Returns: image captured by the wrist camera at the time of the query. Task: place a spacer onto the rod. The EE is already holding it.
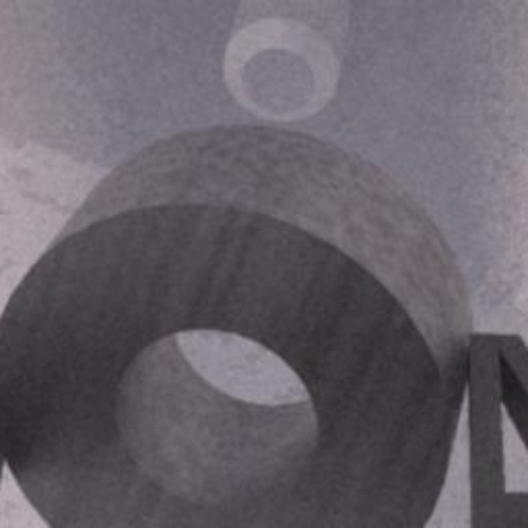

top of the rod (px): (278, 81)

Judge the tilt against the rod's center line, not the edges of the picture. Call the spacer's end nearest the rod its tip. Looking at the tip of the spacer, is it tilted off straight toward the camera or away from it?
Away

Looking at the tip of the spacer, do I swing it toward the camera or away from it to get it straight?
Toward
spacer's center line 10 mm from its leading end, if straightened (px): (245, 409)
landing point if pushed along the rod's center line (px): (313, 74)
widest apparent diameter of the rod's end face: 74 px
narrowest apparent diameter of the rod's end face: 64 px

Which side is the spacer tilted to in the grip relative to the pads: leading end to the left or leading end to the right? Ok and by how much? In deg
right, 8 deg

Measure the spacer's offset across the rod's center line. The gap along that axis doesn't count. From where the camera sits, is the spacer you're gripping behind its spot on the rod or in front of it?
In front

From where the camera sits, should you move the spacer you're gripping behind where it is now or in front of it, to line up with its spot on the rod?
Behind
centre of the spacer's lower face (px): (262, 324)
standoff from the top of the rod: 38.8 mm
